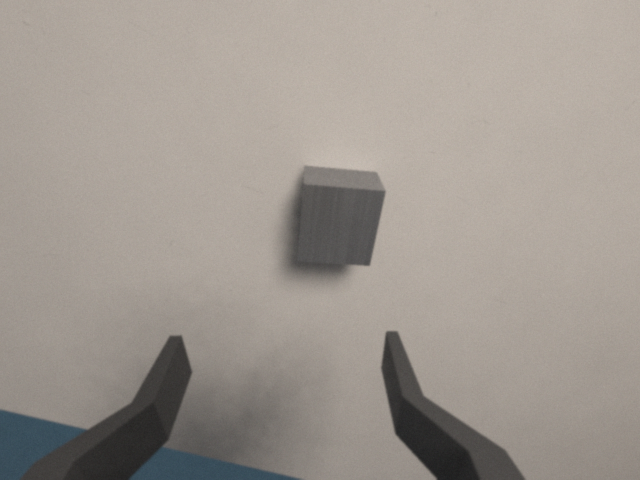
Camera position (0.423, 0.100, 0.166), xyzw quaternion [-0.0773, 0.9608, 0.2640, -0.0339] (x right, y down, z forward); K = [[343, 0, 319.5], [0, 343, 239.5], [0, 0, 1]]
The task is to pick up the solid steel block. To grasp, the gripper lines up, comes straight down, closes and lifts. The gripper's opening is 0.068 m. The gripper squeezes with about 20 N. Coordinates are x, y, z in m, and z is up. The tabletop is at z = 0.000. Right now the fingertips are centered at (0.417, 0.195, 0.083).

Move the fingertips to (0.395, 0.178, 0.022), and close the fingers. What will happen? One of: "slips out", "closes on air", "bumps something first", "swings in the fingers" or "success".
success

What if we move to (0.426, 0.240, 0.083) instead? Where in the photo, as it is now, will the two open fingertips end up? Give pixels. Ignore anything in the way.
(167, 427) and (334, 423)
